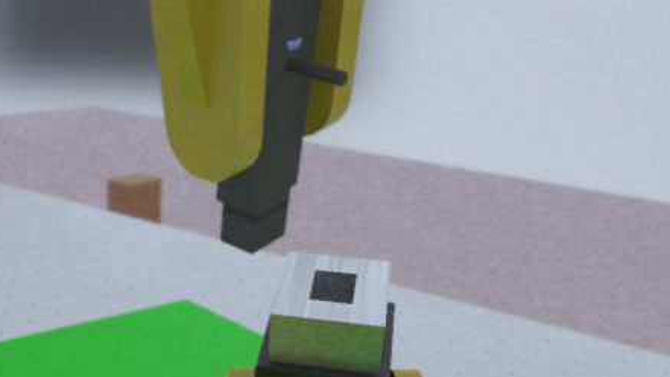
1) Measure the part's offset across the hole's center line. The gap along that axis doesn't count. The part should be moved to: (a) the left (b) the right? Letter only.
b

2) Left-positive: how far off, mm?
10 mm

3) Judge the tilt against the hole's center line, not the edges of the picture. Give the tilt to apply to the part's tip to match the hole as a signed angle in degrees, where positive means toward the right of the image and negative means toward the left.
+4°

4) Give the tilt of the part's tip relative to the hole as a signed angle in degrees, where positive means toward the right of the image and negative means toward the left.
-4°

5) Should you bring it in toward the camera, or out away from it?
Out away from it

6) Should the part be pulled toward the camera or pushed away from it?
pushed

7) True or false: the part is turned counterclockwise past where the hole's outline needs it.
False

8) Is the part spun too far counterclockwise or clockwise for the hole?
Clockwise

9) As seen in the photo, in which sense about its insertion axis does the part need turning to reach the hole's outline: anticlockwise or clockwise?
anticlockwise
